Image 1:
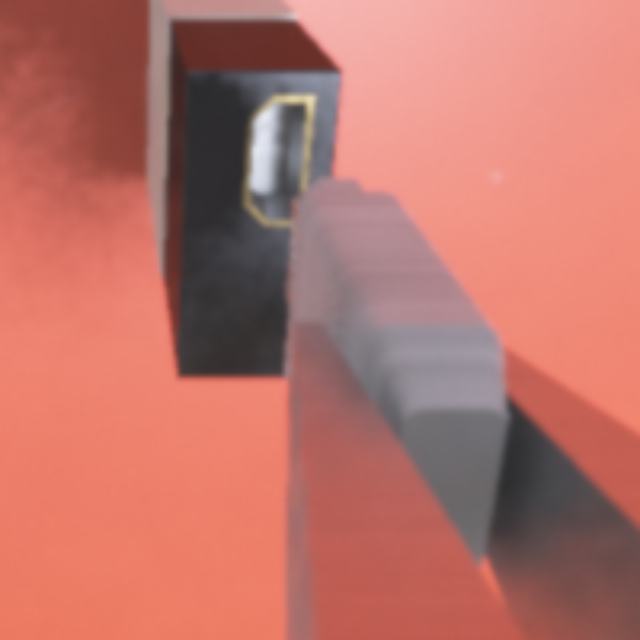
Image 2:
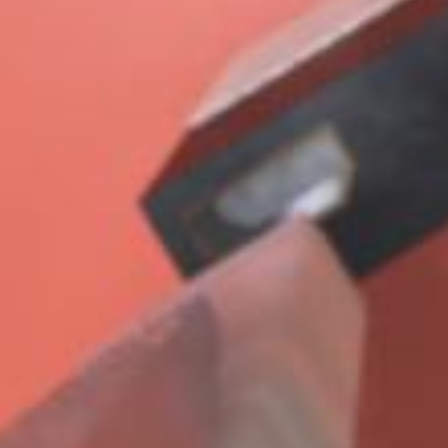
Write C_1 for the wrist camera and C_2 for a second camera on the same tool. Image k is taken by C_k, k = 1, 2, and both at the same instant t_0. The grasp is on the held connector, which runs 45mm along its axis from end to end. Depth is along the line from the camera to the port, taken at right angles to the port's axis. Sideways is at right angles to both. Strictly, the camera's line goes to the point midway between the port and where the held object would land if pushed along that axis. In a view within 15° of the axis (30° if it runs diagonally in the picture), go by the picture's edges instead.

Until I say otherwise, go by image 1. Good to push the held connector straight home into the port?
Yes. It's lined up and straight, so slide it straight in.
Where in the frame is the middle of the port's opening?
(277, 162)
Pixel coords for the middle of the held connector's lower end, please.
(319, 247)
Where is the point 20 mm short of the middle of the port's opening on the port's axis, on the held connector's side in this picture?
(305, 217)
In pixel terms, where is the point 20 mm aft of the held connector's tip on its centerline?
(361, 333)
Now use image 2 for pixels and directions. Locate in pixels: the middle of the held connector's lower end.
(240, 292)
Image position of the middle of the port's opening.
(274, 201)
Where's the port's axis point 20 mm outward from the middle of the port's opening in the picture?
(251, 261)
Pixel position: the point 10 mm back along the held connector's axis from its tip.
(225, 336)
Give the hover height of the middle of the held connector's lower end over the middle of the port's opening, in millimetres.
28
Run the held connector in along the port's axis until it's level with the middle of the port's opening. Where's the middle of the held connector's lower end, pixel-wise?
(274, 200)
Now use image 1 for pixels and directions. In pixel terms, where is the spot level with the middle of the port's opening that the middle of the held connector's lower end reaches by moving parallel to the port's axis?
(277, 163)
